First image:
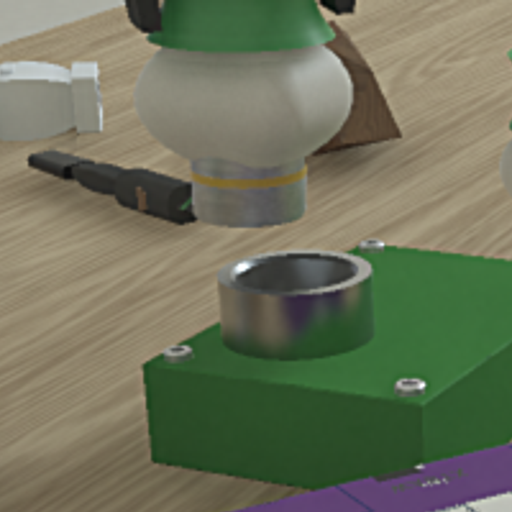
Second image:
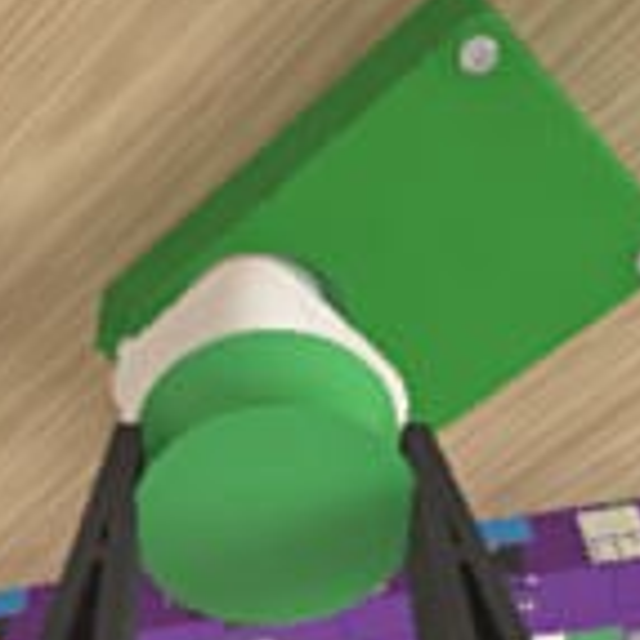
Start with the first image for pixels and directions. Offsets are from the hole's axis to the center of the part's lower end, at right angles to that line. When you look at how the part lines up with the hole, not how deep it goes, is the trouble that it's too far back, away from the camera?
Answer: Yes
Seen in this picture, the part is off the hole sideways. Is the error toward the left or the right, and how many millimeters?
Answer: Toward the left, 9 mm
